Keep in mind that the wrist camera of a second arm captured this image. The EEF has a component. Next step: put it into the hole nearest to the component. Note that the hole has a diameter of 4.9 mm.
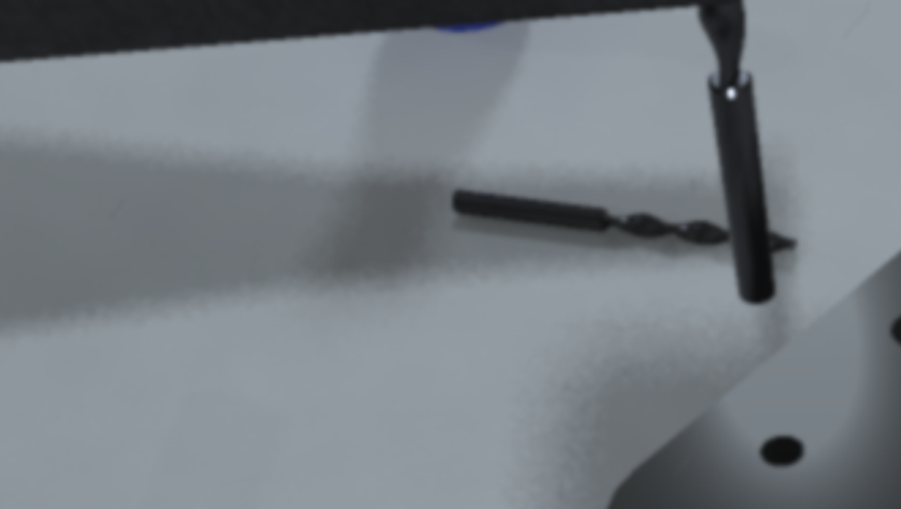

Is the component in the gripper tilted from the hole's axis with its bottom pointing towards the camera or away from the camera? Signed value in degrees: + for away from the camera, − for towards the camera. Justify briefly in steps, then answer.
If it were straight, the component would be seen about 51° from end-on
It's seen about 45° from end-on
Its rear end leans 51 - 45 = 6° towards the camera, so its bottom points away from the camera
Answer: +6
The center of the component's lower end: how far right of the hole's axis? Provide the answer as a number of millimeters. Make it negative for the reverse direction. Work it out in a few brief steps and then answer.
Bottom at (757, 293), hole at (782, 451)
Gap along the axis ≈ 21.6 mm
Pushed straight in, it lands at (776, 453)
Its miss has a component of 6.6 px left
Scale that way ≈ 9.32 px/mm
Offset = 6.6 / 9.32 = 0.7 mm
Answer: -0.7
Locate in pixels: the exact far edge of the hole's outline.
(780, 435)
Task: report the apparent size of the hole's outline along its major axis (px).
45
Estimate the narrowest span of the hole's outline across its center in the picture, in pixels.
32
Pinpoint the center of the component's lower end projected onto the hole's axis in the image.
(764, 290)
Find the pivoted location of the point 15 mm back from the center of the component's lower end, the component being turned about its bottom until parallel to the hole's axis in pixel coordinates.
(741, 154)
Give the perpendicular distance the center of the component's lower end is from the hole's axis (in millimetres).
0.8
